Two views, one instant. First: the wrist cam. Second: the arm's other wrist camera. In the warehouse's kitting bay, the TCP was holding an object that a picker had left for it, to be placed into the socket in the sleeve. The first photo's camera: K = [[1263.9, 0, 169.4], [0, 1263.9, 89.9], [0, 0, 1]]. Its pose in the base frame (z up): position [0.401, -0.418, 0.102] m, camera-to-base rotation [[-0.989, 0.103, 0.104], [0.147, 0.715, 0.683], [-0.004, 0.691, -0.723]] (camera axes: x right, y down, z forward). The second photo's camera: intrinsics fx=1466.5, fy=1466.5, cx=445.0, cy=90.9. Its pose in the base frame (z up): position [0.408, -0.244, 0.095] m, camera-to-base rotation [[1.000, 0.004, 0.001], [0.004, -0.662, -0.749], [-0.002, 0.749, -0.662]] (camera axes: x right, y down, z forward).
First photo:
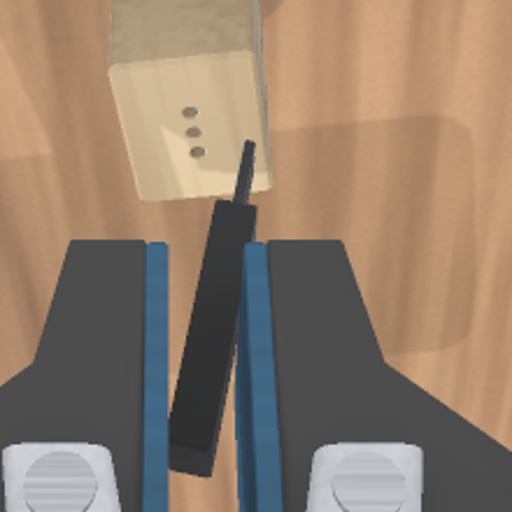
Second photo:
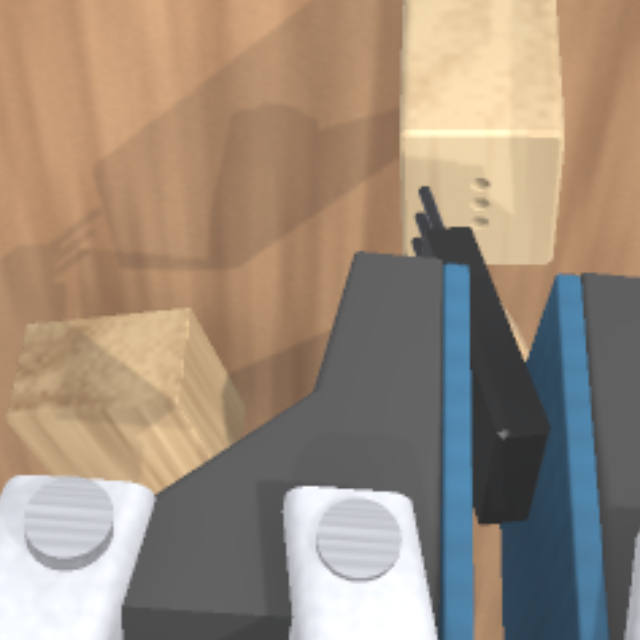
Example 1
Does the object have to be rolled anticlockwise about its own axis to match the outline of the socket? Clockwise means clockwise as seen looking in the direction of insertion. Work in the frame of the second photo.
yes

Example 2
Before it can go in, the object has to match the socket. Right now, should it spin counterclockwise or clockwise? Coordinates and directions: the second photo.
counterclockwise

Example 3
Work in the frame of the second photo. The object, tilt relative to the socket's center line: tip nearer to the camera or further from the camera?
further

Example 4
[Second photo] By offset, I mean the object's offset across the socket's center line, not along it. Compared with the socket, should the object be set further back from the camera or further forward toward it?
Further back

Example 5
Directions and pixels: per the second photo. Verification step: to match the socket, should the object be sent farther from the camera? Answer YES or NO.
YES
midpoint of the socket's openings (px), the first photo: (194, 133)
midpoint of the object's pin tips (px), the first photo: (249, 156)
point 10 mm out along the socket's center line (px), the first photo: (195, 219)
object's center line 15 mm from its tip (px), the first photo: (217, 315)
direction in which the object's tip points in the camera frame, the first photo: [0.21, -0.84, 0.50]
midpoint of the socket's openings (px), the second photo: (479, 204)
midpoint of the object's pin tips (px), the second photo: (420, 216)
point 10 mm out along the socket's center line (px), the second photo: (481, 309)
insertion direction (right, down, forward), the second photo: [0.00, -0.75, 0.66]
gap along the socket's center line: 2.2 mm
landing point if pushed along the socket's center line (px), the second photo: (421, 193)
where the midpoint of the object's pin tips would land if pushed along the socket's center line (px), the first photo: (248, 138)
